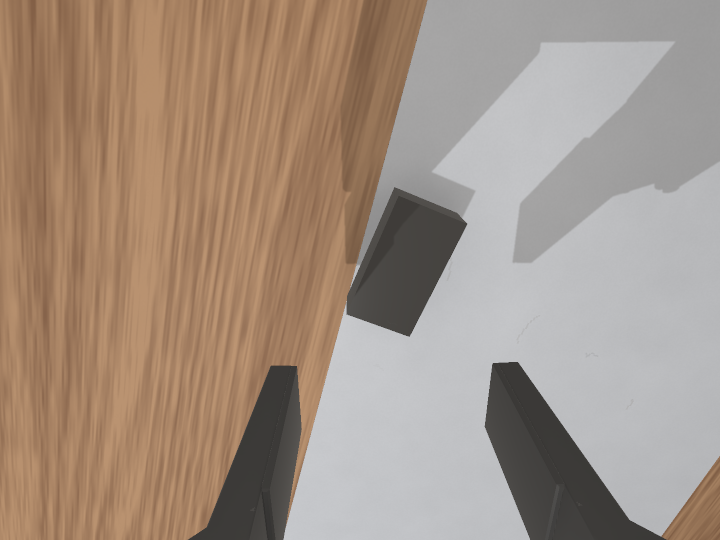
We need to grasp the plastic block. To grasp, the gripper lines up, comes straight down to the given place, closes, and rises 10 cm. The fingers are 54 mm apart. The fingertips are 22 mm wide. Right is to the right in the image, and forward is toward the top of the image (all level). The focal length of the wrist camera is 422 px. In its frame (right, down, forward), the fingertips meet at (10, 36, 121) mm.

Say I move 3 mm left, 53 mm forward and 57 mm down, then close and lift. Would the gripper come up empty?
Yes.
